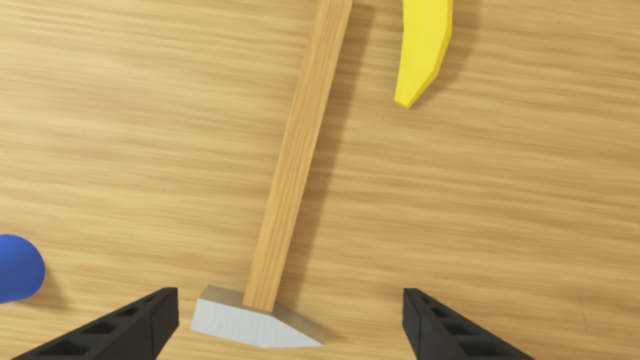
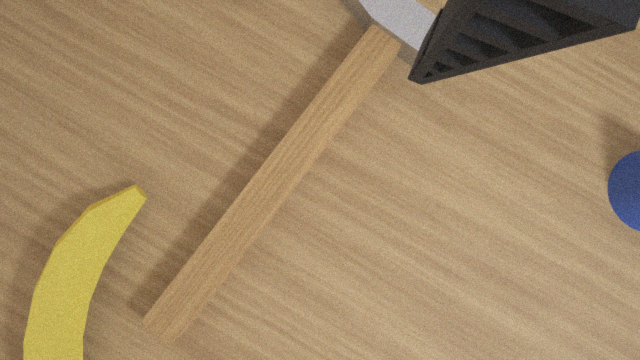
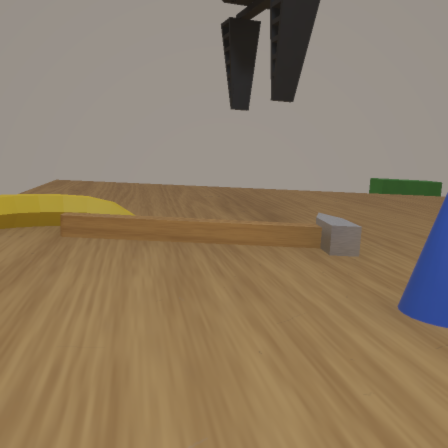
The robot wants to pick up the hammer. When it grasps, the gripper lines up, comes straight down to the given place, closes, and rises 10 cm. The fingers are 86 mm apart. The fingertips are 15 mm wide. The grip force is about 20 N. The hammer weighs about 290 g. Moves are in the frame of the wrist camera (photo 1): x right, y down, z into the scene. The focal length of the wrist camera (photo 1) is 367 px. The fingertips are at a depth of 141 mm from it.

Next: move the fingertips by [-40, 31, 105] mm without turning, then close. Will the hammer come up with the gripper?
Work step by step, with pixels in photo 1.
Open fingertips: [180, 298] and [308, 298]
Their height above the table: 7 mm
Way in: clear.
The fingers overlap it by 15 mm from their tips.
Width at the pads: 56 mm
Once gripped, the pads press on it about 15° from head-on.
Weight: about 290 g
Center of mass: [256, 297], 11 mm horizontally from the middle of where it's gripped
The pads can hold that.
Answer: Yes

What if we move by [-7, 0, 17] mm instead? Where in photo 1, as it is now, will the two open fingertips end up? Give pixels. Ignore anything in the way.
[178, 292] and [378, 293]

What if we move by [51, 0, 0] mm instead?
[311, 306] and [534, 307]

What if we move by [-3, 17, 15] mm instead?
[185, 333] and [388, 334]

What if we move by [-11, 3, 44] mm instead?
[191, 281] and [362, 281]
